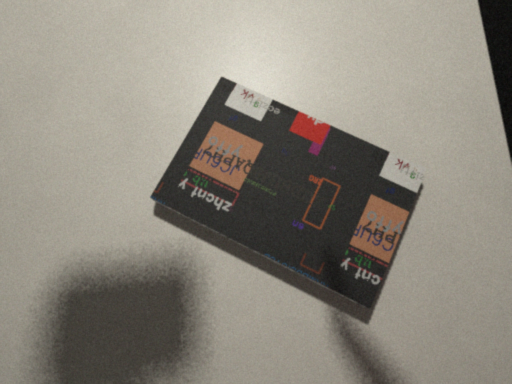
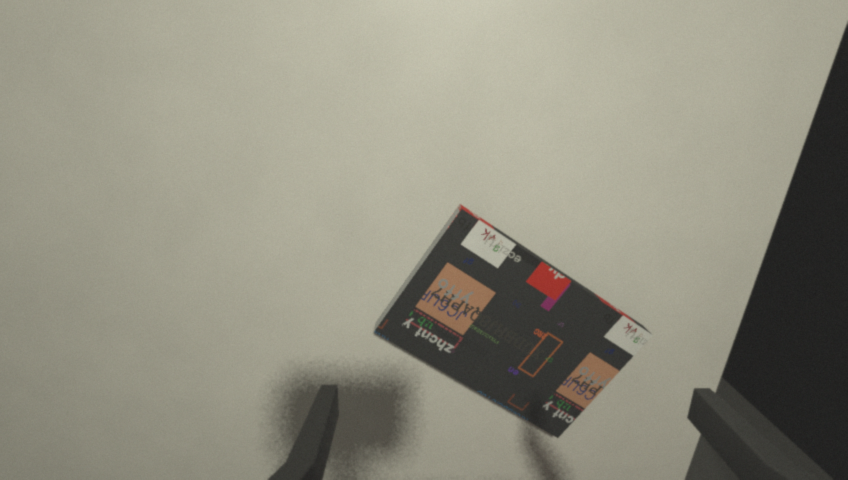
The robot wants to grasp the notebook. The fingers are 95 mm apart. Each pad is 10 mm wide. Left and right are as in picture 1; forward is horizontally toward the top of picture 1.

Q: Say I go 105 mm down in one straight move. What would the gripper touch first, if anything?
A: Nothing
